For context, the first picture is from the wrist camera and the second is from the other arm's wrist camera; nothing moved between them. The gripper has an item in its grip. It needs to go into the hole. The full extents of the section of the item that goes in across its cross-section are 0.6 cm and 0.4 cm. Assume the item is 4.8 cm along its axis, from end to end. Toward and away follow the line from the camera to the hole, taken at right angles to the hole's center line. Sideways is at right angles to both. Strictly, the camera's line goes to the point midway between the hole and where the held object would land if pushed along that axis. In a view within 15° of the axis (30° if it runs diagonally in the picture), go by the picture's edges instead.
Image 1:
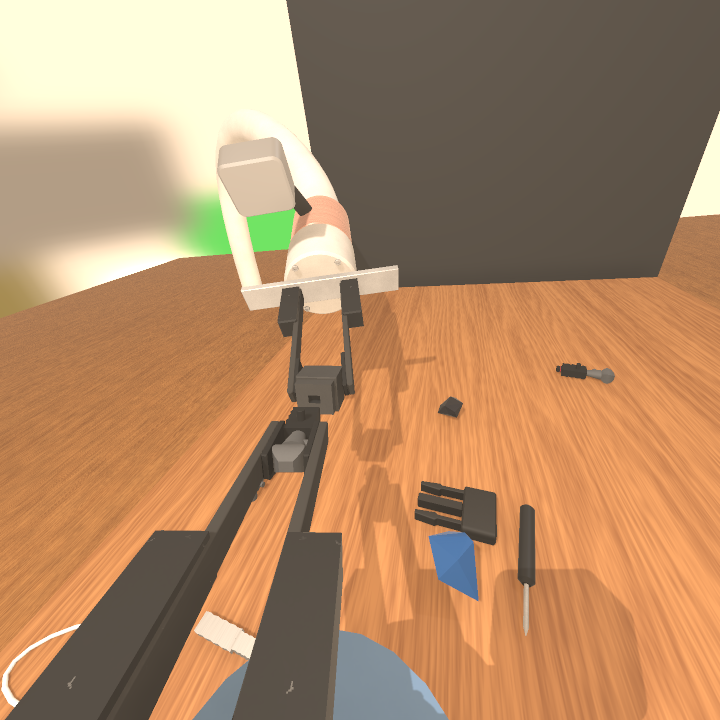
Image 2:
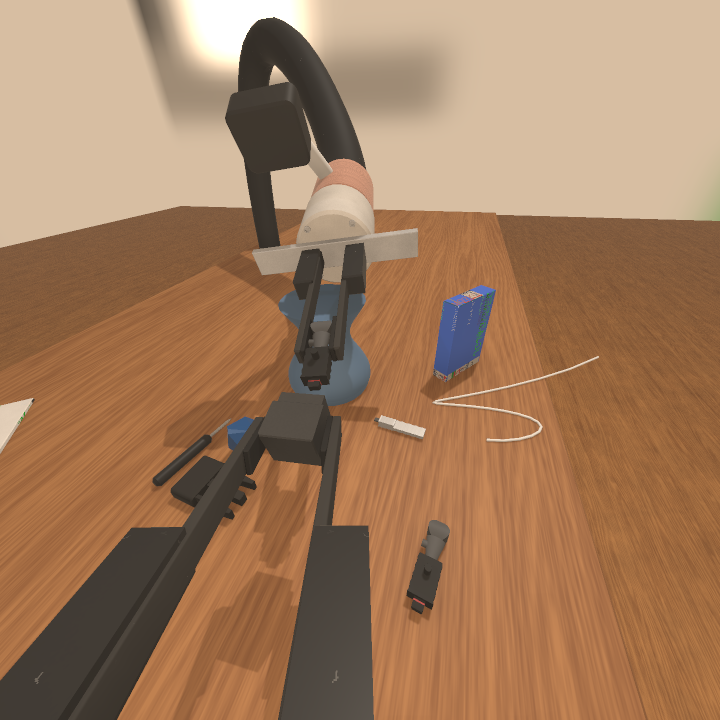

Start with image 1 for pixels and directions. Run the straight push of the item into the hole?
Not yet. Tilt the item's rear end 4 degrees left and 8 degrees farther from the camera, pivoting on its tip. Roll it 2 degrees counterclockwise, as seen from its rear end. Then guide it straight in.

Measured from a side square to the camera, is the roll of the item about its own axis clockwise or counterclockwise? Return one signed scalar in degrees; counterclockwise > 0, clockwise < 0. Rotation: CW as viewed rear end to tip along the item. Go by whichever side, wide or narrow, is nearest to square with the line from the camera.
22
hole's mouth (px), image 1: (314, 399)
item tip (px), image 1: (308, 409)
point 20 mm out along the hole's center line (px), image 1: (302, 418)
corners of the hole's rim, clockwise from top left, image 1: (307, 395), (319, 395), (320, 403), (308, 403)
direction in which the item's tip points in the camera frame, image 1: [0.02, -0.29, 0.96]
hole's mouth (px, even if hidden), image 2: (307, 405)
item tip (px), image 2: (313, 388)
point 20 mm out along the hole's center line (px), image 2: (318, 374)
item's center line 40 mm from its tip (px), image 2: (322, 333)
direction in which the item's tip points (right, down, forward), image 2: [-0.03, 0.76, -0.65]
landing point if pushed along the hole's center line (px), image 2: (307, 406)
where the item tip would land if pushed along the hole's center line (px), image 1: (314, 400)

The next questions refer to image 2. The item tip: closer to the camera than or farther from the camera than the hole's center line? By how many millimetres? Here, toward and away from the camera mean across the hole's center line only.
farther, 0.3 mm

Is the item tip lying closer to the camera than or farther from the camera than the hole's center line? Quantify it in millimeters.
farther, 0.3 mm
